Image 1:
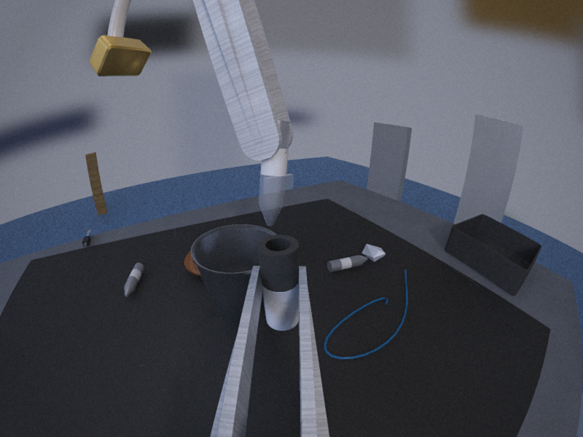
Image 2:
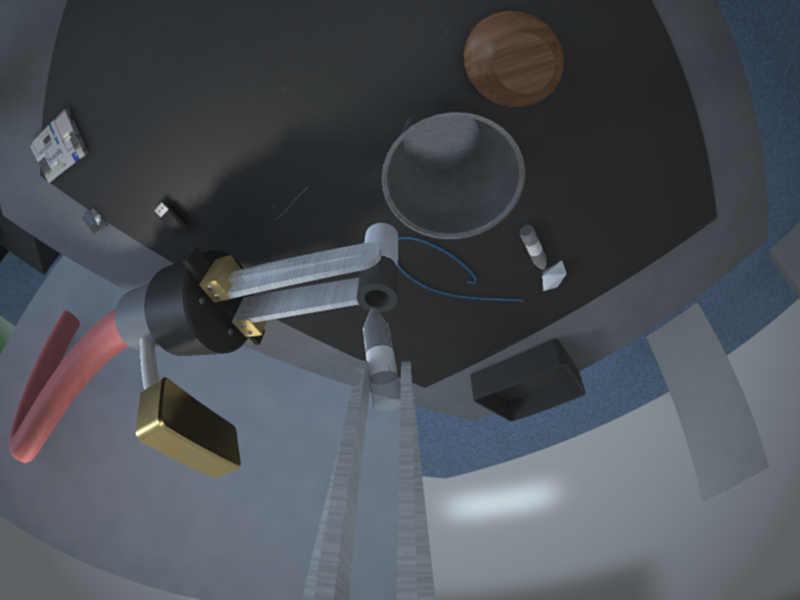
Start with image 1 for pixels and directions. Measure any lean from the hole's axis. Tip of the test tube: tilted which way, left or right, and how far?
7° to the left
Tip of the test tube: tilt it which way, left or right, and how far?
7° to the right
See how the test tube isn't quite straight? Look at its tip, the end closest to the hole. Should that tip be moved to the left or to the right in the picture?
Right
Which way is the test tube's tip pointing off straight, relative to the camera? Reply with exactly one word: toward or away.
toward
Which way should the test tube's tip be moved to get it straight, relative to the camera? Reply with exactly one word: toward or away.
away
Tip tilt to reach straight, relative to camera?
8° away from the camera.
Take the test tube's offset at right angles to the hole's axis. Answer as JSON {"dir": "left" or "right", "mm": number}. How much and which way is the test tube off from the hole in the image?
{"dir": "left", "mm": 3.5}
